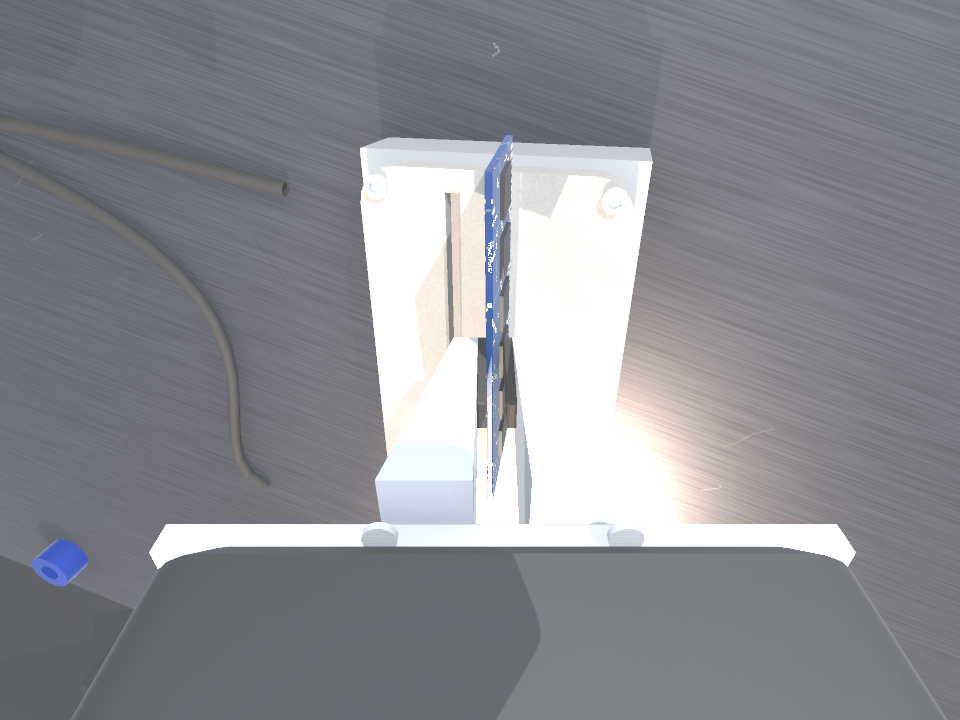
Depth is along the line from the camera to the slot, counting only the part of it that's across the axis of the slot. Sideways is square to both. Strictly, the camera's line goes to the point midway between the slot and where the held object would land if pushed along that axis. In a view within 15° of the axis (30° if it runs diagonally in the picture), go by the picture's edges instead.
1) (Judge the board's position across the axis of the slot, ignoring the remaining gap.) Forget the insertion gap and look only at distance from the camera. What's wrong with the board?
Too close to the camera.

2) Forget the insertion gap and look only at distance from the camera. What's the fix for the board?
Move it away from the camera.

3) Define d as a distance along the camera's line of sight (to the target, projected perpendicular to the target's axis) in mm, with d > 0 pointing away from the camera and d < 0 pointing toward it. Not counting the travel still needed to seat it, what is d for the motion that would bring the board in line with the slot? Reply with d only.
23.3

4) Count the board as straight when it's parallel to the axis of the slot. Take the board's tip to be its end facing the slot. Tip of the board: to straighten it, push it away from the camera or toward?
Away

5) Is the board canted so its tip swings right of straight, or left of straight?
Left

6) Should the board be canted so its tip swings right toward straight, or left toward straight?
Right

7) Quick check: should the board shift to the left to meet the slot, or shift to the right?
It should shift to the left.
